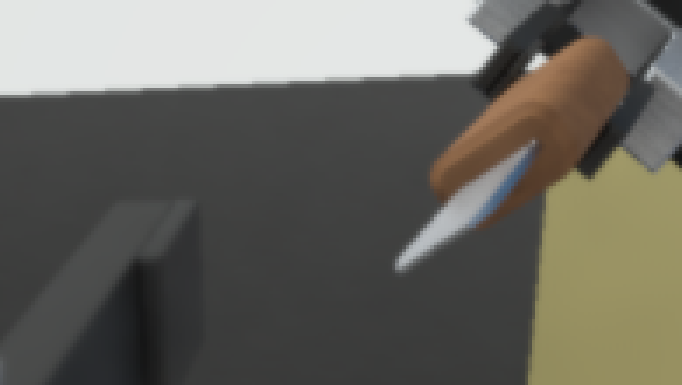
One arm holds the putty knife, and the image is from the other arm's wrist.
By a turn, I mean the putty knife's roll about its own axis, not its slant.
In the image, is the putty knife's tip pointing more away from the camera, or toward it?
Toward
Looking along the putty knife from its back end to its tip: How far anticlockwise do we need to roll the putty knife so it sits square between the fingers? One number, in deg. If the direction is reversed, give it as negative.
-17
